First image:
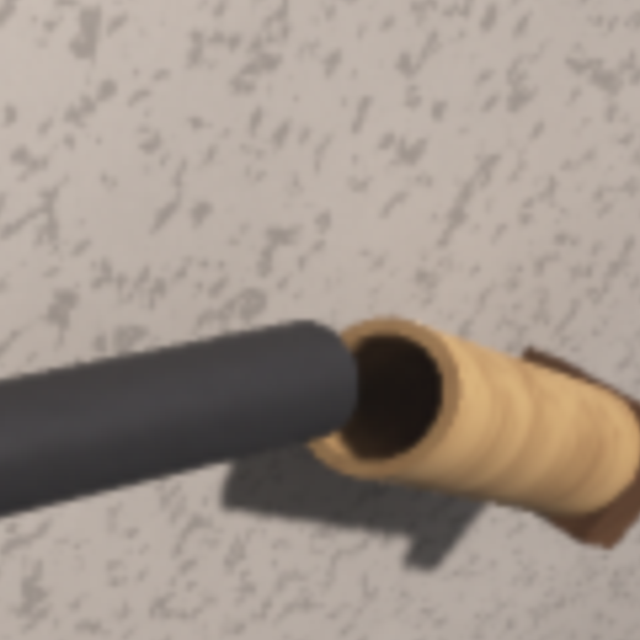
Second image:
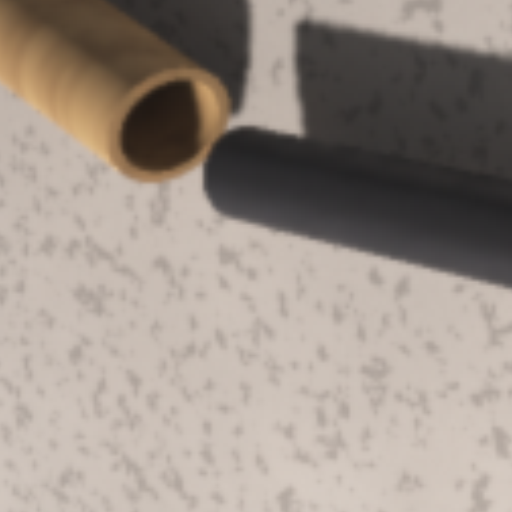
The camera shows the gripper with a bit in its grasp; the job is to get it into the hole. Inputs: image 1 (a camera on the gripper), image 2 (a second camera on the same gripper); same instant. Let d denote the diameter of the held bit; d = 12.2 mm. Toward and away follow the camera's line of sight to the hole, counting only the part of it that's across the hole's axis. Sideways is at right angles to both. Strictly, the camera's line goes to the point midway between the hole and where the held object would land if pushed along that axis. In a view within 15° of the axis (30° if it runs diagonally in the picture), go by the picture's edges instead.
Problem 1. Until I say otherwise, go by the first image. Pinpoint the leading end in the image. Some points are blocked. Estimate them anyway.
(313, 378)
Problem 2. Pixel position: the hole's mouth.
(375, 397)
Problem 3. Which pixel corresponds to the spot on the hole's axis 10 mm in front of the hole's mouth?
(327, 384)
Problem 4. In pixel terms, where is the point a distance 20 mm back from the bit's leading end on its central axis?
(166, 411)
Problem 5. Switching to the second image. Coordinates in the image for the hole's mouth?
(171, 126)
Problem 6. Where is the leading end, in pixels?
(238, 171)
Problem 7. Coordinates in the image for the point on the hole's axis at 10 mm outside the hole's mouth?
(223, 164)
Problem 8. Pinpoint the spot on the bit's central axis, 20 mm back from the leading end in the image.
(357, 199)
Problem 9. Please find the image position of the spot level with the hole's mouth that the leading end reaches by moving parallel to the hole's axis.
(175, 125)
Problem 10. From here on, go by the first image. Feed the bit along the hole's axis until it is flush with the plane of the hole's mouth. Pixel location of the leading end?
(371, 394)
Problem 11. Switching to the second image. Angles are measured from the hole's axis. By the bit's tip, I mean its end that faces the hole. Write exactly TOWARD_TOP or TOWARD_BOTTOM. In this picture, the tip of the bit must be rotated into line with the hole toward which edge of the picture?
TOWARD_TOP
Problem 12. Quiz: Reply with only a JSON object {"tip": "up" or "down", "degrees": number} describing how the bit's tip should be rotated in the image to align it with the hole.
{"tip": "up", "degrees": 16.4}
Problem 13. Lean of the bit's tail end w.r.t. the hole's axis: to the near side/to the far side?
Near side
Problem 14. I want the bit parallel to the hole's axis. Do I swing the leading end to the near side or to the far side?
Near side
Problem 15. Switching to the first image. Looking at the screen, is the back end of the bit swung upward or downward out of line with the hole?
downward
